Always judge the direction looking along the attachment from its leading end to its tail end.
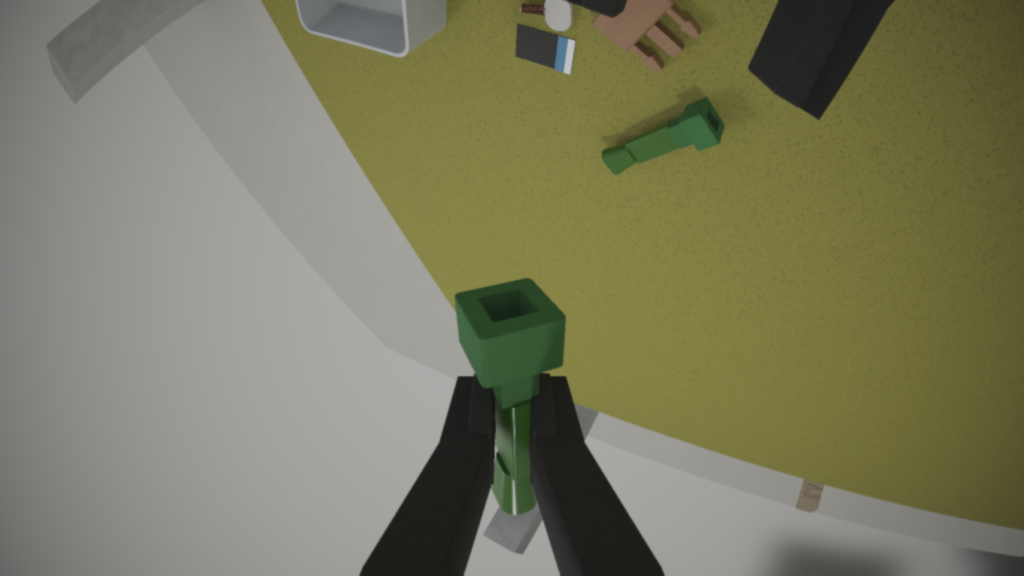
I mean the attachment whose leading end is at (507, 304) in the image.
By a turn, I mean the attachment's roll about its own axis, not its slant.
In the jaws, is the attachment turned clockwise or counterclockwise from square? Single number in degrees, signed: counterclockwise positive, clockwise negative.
22

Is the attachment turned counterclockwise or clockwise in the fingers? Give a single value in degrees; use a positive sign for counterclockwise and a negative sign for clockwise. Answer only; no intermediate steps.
22
